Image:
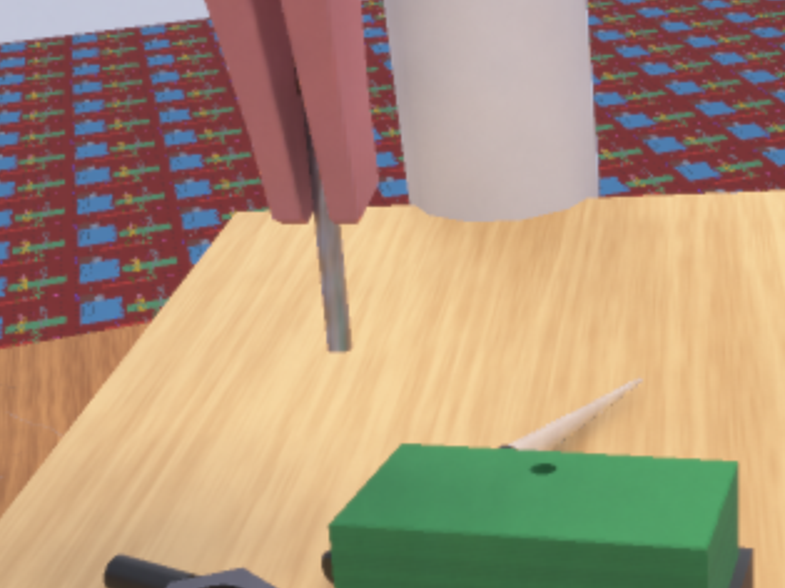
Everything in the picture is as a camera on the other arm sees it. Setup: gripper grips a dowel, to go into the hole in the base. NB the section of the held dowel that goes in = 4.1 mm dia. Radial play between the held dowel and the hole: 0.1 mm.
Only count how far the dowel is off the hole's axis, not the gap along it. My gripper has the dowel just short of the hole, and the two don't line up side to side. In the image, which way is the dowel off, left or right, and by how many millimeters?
Left, 31.0 mm
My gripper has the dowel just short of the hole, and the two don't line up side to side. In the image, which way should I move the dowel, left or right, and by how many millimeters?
Right, 31.0 mm
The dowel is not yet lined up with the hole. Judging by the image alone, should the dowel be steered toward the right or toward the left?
Toward the right
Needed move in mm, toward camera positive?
24.8 mm
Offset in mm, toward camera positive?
-24.8 mm
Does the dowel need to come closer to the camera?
Yes.
